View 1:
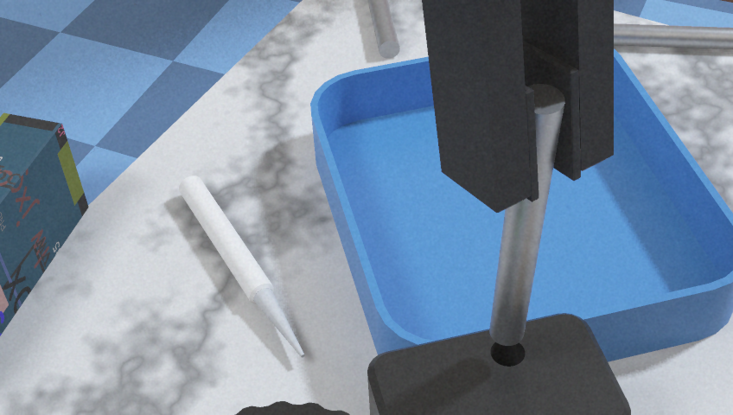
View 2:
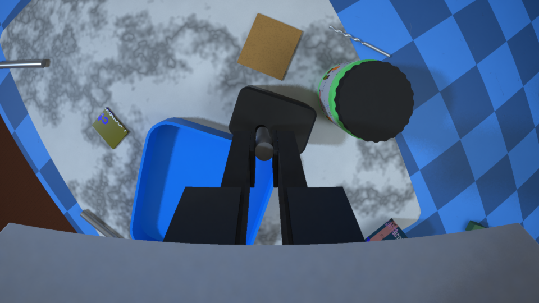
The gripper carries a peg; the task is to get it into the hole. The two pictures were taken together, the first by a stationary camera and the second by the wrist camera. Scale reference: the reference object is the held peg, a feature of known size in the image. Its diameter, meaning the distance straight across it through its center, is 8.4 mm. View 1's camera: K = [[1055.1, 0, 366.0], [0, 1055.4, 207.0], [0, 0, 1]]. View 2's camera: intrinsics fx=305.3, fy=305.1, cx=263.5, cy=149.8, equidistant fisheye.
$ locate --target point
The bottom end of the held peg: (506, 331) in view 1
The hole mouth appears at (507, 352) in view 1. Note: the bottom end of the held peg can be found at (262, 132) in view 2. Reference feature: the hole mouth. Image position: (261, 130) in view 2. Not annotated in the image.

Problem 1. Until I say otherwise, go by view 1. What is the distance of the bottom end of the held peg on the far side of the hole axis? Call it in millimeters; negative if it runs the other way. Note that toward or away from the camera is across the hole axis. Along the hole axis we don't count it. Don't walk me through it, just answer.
-0.8
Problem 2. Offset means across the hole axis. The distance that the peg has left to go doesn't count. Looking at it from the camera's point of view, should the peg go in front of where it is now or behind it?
behind
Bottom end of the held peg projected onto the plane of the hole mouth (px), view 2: (262, 130)
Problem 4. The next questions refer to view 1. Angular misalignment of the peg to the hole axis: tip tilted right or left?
Left
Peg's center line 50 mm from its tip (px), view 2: (263, 143)
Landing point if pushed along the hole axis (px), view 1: (504, 354)
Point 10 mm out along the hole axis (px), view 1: (510, 327)
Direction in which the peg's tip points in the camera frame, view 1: [0.01, 0.66, 0.75]
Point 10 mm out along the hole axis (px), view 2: (261, 133)
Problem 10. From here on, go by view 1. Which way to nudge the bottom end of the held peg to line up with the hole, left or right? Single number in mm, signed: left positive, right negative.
-0.7
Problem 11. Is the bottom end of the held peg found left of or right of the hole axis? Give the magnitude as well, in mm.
Left, 0.7 mm
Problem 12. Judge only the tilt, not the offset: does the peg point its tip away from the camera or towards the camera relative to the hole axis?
Away
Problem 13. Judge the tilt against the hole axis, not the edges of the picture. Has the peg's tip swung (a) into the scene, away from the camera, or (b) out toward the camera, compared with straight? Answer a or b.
a
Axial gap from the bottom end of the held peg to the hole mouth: 9.2 mm
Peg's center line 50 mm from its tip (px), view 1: (527, 193)
